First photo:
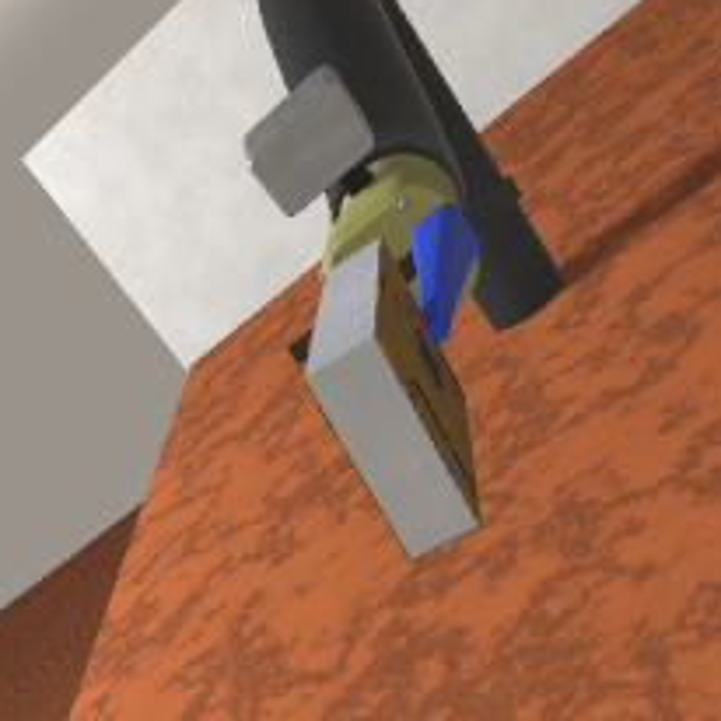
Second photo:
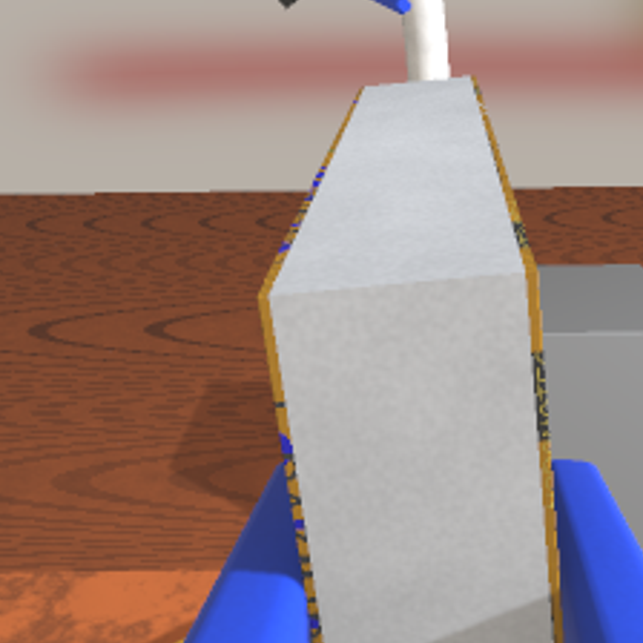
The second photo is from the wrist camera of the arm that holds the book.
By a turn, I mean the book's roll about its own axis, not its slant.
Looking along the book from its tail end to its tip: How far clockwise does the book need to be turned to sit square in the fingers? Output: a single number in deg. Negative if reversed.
5
